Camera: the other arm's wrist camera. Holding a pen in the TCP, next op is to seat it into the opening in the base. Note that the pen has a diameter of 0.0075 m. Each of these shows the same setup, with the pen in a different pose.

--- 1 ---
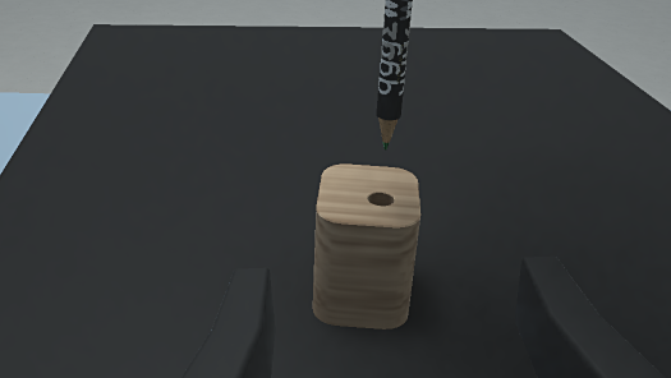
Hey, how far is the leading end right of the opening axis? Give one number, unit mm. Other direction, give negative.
0.0
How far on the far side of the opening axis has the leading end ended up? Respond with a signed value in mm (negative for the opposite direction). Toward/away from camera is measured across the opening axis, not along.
0.0
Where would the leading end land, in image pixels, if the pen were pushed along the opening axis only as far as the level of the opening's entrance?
[381, 198]
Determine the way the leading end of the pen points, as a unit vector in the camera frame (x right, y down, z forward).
[-0.05, 0.87, 0.50]

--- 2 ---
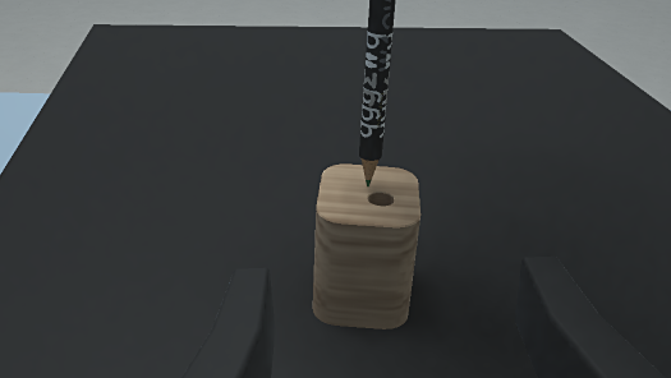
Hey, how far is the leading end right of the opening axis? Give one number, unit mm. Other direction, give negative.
-4.6
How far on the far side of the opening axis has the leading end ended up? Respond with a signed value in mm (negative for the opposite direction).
+7.2
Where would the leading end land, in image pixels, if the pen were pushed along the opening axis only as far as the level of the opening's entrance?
[367, 186]
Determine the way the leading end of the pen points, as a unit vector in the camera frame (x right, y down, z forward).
[-0.05, 0.87, 0.50]

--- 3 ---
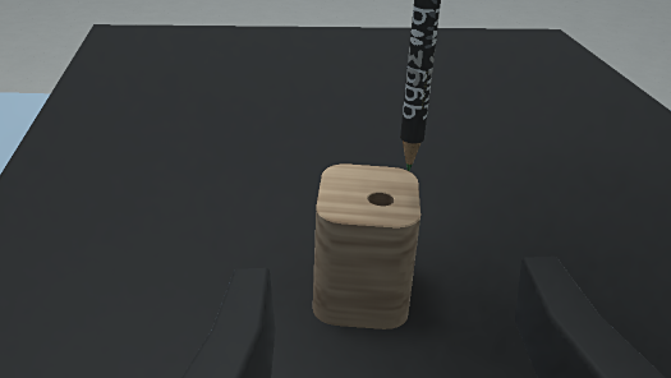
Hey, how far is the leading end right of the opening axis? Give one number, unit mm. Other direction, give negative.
+7.9
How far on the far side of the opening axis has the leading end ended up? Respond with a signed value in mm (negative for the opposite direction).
+3.2
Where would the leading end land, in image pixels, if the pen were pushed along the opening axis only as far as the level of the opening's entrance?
[405, 196]
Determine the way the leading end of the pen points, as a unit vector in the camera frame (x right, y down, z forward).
[-0.05, 0.87, 0.50]

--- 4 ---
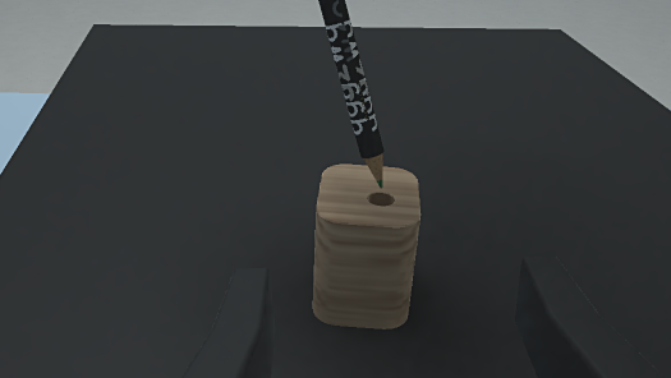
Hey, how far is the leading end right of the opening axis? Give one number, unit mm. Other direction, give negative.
-0.2
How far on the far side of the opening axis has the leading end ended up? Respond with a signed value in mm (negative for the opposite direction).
-3.1
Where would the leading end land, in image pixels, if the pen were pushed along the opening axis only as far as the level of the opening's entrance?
[380, 203]
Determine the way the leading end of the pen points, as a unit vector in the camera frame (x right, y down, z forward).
[0.26, 0.91, 0.32]

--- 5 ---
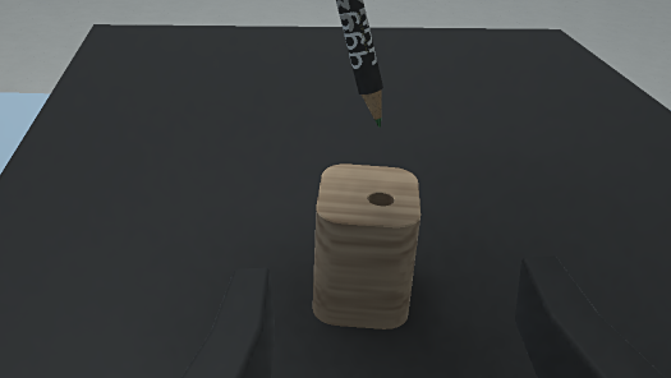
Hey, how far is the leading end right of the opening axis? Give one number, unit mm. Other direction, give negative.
-2.3
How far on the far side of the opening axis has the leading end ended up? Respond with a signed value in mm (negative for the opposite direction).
-3.7
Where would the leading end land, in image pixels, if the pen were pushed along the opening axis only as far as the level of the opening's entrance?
[373, 203]
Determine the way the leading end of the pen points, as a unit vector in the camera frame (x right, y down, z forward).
[0.24, 0.90, 0.37]
